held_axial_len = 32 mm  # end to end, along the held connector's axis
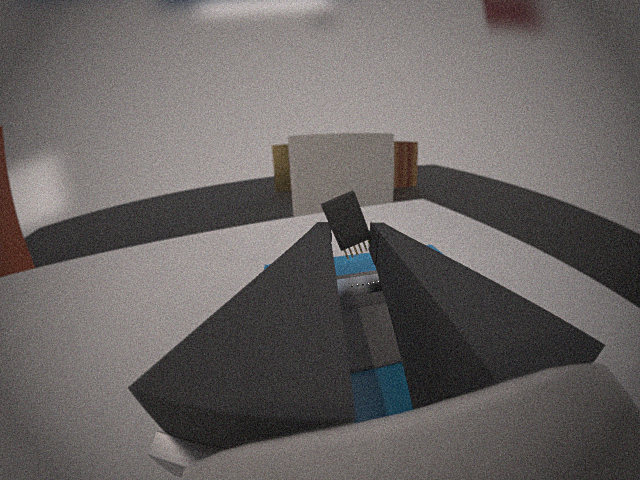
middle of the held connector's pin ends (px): x=359, y=253
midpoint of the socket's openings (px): x=365, y=284
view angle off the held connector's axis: 58°
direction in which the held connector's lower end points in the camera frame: [0.39, 0.82, 0.43]
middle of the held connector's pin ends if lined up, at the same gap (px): x=366, y=269
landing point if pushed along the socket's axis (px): x=359, y=267

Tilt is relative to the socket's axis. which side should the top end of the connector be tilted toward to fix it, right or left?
right

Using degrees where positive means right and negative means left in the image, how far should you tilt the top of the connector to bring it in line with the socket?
19°

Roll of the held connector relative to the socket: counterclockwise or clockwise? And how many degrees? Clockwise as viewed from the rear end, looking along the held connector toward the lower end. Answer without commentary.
clockwise, 4°

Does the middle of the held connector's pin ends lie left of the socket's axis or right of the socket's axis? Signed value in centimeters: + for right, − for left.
-0.33

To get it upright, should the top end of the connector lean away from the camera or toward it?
away

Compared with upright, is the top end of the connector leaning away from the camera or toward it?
toward

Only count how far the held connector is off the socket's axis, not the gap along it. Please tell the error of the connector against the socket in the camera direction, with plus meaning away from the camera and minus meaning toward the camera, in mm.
+15.1 mm
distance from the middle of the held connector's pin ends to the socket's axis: 1.54 cm
